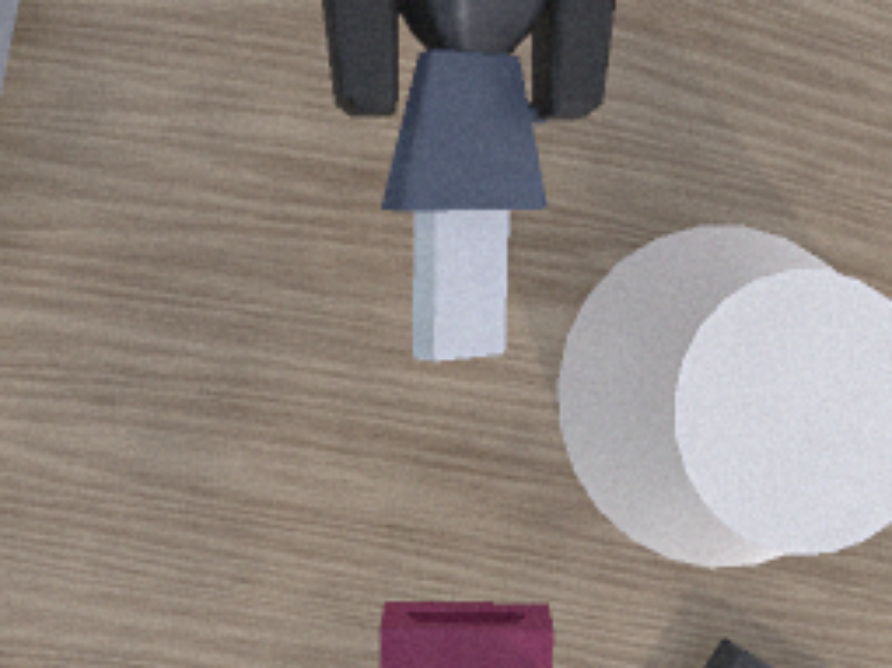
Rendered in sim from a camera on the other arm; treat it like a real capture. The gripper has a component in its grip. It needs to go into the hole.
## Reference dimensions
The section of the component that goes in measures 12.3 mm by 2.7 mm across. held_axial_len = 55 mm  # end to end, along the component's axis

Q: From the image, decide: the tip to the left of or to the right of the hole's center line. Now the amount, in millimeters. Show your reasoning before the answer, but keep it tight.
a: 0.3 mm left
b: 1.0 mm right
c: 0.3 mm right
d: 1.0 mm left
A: Tip at (463, 355), hole at (466, 615)
Gap along the axis ≈ 28.9 mm
Pushed straight in, it lands at (459, 584)
Its miss has a component of 7.9 px to the left
Scale that way ≈ 8.25 px/mm
Offset = 7.9 / 8.25 = 1.0 mm
Answer: d

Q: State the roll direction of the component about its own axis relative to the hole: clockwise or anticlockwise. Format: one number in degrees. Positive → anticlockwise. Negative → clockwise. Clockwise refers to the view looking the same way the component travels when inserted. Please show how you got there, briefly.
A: Across its tip, its midline runs from (422, 360) to (502, 351)
Matched to the hole, that would run from (414, 355) to (512, 356)
So it's rolled about 34° anticlockwise
Answer: 34

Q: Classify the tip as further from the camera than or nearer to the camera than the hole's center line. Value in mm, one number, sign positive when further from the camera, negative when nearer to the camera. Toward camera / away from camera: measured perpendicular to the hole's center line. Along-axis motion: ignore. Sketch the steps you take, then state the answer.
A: Tip at (463, 355), hole at (466, 615)
Gap along the axis ≈ 28.9 mm
Pushed straight in, it lands at (459, 584)
Its miss has a component of 30.9 px further from the camera
Scale that way ≈ 2.92 px/mm
Offset = 30.9 / 2.92 = 10.6 mm
Answer: 10.6
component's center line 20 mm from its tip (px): (466, 188)
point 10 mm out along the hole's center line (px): (468, 534)
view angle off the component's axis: 79°
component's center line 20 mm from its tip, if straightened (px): (466, 187)
